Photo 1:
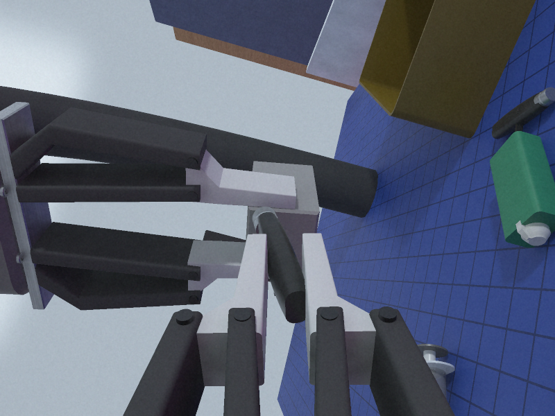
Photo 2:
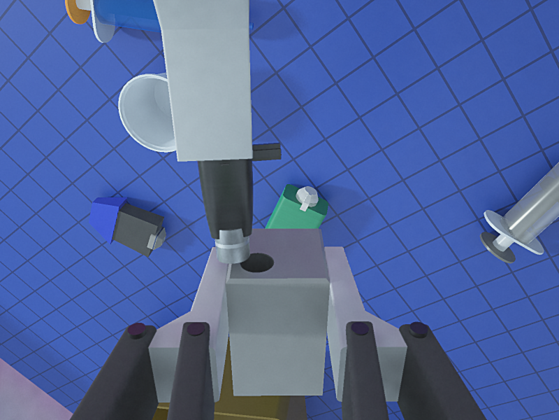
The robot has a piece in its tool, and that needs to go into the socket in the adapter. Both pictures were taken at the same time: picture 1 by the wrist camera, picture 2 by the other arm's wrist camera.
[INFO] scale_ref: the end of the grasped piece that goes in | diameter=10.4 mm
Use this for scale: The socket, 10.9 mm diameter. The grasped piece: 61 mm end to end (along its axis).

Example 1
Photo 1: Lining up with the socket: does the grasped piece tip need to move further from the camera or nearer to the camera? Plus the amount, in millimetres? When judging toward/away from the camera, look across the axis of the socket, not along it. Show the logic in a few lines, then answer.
Photo 1: leading end at (264, 217), socket at (267, 227)
Photo 2: leading end at (233, 257), socket at (257, 262)
Let g be the gap along the axis, d the offset away from photo 1's camera, and s the offset to the right in photo 1
s ≈ -1.9 mm
In photo 1 it looks -4.3 mm out along the axis: 0.52 g + 0.85 d + 0.01 s = -4.3
In photo 2 it looks 1.9 mm out along the axis: 0.81 g - 0.02 d + 0.58 s = 1.9
Solving: g = 3.5 mm, d = -7.2 mm
Final answer: further, 7.2 mm

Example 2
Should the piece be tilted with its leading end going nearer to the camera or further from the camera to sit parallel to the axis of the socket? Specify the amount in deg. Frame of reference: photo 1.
nearer, 3 degrees

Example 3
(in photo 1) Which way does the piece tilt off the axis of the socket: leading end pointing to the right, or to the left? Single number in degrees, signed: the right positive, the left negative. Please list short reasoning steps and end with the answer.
Leading end at (264, 217)
50 mm back along its center line: (289, 286)
If it were straight, that would be at (259, 293)
The difference has a component of 30.1 px to the right
At about 3.02 px/mm, that's 30.1 / 3.02 = 10.0 mm
Its rear end leans asin(10.0 / 50) = 12° that way, so its leading end points to the left
Final answer: -12

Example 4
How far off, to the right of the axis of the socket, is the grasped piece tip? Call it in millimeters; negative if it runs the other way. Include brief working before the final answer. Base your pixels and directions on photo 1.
Leading end at (264, 217), socket at (267, 227)
Gap along the axis ≈ 3.5 mm
Pushed straight in, it lands at (264, 212)
Its miss has a component of 4.3 px to the left
Scale that way ≈ 2.28 px/mm
Offset = 4.3 / 2.28 = 1.9 mm
Final answer: -1.9
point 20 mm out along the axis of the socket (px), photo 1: (266, 253)
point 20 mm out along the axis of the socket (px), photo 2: (255, 207)
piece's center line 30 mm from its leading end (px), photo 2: (225, 162)
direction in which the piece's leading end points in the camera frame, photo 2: [0.05, 0.95, 0.30]
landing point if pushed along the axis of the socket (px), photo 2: (234, 266)
